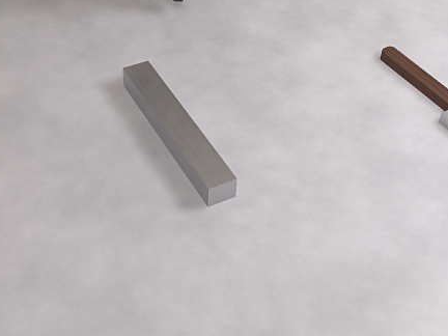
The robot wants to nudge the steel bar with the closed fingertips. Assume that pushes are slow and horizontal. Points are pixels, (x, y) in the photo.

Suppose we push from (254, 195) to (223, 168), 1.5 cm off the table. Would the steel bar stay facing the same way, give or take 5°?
Yes.
